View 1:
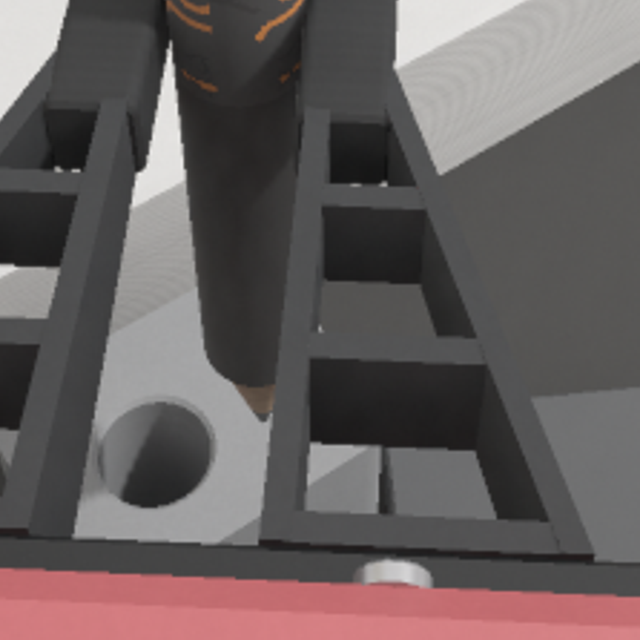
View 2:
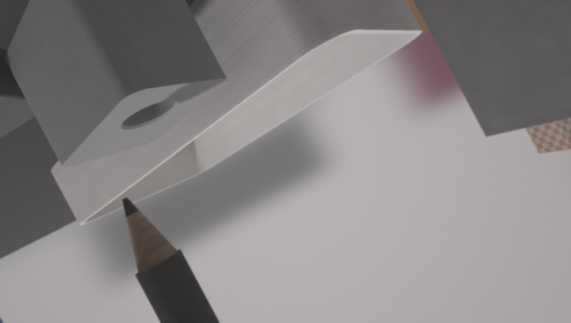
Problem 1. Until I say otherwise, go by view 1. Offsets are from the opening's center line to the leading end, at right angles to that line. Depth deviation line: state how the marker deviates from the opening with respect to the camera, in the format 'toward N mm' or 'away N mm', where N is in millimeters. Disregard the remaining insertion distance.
toward 7.5 mm
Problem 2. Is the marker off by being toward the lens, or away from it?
Toward the lens, 7.5 mm.
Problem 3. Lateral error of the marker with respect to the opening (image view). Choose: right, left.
Right
